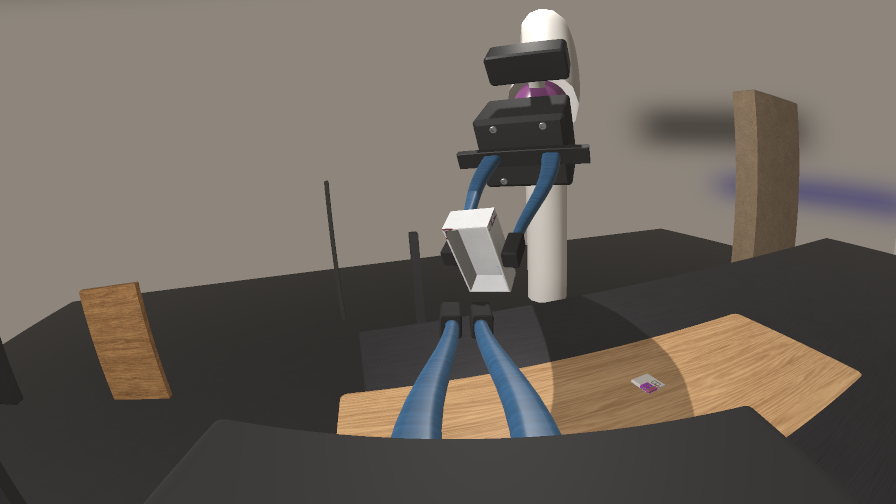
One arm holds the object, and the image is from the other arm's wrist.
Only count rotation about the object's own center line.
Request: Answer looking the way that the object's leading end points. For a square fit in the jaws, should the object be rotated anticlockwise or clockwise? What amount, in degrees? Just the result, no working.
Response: 4° anticlockwise

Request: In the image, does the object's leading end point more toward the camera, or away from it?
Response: Toward
